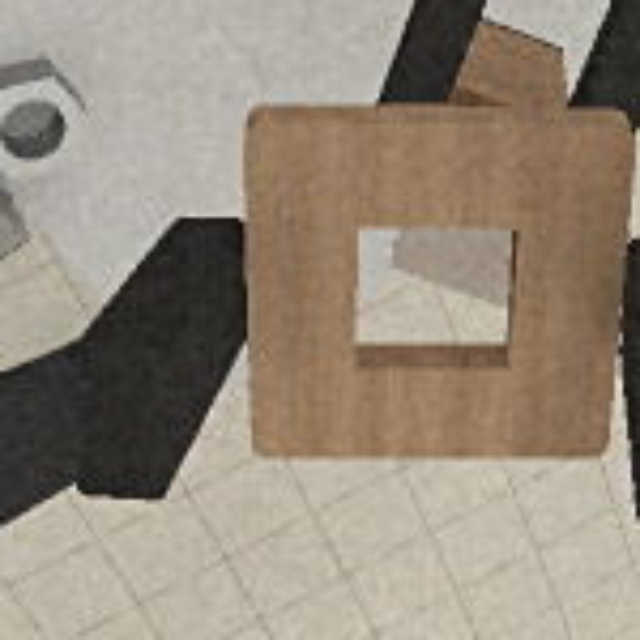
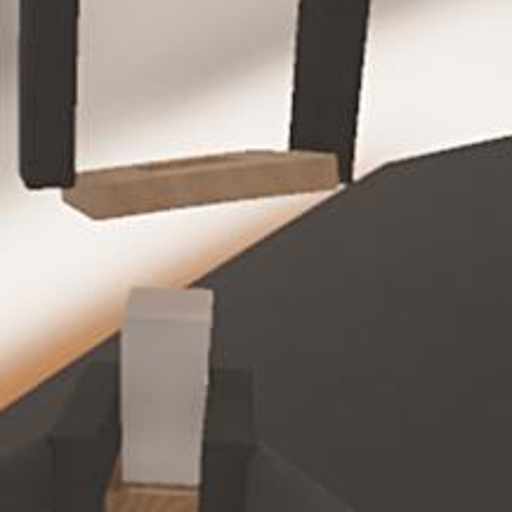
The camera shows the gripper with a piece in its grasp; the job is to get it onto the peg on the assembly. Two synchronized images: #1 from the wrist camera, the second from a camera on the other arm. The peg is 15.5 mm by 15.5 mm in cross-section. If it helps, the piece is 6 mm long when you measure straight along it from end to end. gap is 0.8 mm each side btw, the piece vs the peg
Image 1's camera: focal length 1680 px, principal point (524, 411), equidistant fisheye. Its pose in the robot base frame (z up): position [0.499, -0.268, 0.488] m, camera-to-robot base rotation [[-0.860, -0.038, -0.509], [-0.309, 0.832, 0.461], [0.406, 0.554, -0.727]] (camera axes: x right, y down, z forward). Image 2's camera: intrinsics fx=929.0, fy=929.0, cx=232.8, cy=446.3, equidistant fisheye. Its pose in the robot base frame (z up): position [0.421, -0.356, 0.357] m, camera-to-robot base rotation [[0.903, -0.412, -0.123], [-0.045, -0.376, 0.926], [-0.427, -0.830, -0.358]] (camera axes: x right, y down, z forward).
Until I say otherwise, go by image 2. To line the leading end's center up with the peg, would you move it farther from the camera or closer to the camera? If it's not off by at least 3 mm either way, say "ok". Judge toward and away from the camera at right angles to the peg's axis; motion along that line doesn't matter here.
ok

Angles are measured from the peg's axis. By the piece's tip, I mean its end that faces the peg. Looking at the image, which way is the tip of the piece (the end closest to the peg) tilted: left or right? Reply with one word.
right

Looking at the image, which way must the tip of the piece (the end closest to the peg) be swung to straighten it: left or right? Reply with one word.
left

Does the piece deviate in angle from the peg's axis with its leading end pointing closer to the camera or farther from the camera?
closer

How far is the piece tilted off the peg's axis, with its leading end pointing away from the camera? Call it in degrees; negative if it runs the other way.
-8.9

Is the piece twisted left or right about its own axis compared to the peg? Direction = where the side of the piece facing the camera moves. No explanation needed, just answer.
right

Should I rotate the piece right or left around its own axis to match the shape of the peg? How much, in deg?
left, 18.4°

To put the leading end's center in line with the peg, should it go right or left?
left

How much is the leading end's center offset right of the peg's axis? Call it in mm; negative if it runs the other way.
3.0

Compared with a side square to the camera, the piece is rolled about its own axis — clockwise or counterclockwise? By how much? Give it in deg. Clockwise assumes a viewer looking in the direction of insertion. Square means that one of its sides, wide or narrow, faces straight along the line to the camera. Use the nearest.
counterclockwise, 14.2°
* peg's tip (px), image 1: (468, 231)
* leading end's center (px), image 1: (433, 276)
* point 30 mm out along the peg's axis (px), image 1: (459, 300)
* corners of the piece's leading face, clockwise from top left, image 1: (246, 102), (630, 108), (601, 433), (254, 432)
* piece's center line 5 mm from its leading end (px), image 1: (435, 297)
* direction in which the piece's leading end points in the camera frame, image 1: [-0.09, -0.52, 0.85]
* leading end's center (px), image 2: (189, 195)
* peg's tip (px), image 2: (168, 302)
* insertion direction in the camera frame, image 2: [-0.05, 0.86, 0.50]
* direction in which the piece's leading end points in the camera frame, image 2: [0.10, 0.92, 0.37]
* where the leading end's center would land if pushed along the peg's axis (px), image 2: (185, 300)
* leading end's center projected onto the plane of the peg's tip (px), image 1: (442, 232)

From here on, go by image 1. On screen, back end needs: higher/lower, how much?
Higher, 10.9°

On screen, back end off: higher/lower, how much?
Lower, 10.9°
